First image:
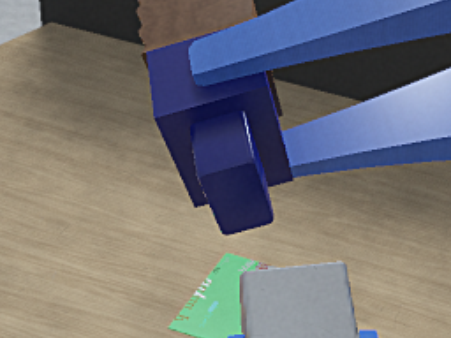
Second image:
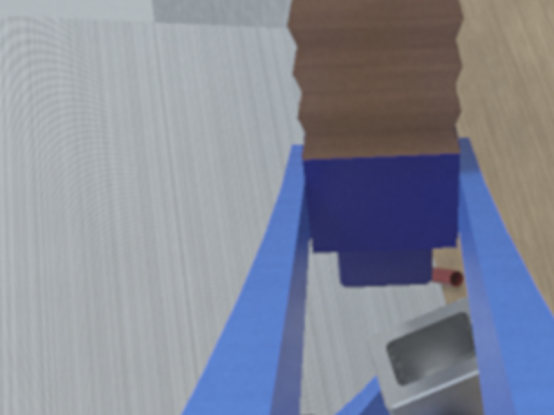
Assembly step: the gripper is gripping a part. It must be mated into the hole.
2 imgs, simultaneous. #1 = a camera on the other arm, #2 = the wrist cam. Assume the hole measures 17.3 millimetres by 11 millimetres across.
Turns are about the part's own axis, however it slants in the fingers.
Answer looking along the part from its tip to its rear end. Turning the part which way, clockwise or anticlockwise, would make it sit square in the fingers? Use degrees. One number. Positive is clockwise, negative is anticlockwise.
0
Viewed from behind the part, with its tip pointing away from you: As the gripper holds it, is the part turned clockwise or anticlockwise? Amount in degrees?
0 deg
